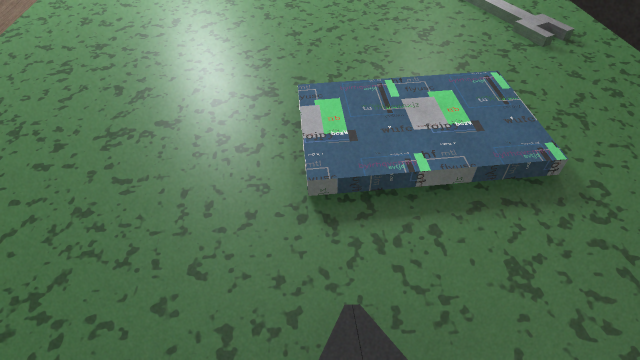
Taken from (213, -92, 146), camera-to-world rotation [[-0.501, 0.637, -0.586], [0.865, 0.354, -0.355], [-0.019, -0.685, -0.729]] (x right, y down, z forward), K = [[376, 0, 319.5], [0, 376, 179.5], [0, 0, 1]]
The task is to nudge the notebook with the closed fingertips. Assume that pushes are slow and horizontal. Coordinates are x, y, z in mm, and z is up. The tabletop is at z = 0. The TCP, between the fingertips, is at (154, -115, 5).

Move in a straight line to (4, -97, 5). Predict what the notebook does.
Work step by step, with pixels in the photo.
The push goes from (352, 311) to (490, 115).
In the photo, it goes mostly up.
The center of mass is at (415, 125).
The push's line passes right of the center of mass.
Pushing up, right of the center of mass, turns it counterclockwise.
Answer: It slides, and turns counterclockwise by about 30° (seen from above).
